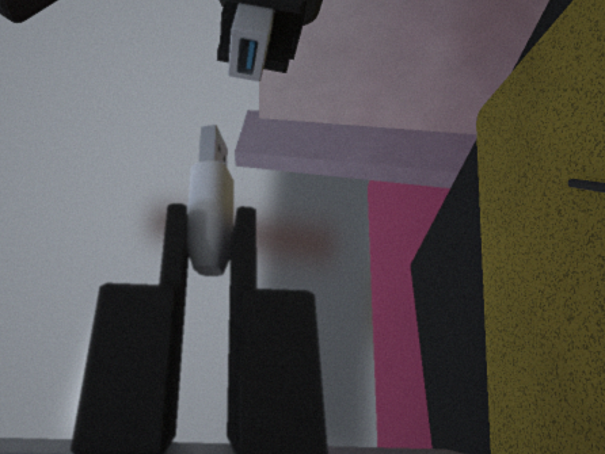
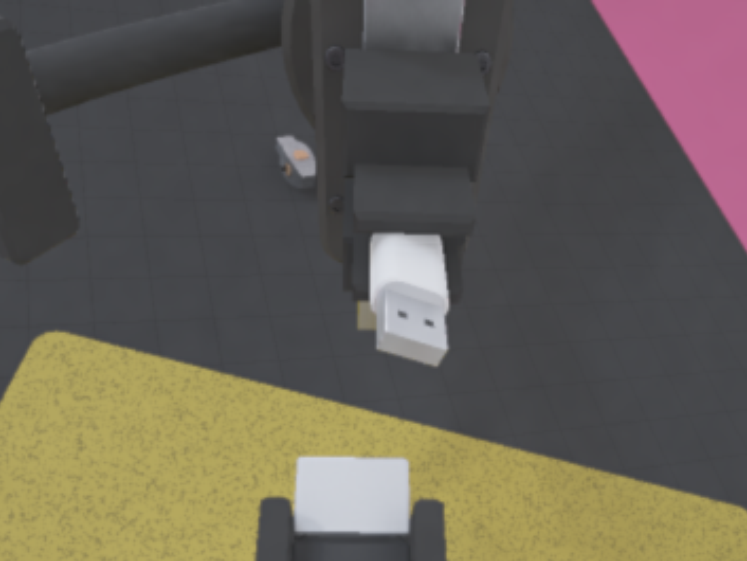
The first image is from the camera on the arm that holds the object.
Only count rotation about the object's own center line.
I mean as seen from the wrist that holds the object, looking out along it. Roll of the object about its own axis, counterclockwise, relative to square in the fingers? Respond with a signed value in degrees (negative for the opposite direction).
18.3
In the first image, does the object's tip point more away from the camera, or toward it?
Away
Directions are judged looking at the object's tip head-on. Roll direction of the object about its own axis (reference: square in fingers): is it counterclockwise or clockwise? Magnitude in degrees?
Clockwise, 18.3 degrees
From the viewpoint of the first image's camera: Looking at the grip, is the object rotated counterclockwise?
Yes
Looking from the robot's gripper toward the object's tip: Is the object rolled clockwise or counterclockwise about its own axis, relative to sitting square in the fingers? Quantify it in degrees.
Counterclockwise, 18.3 degrees
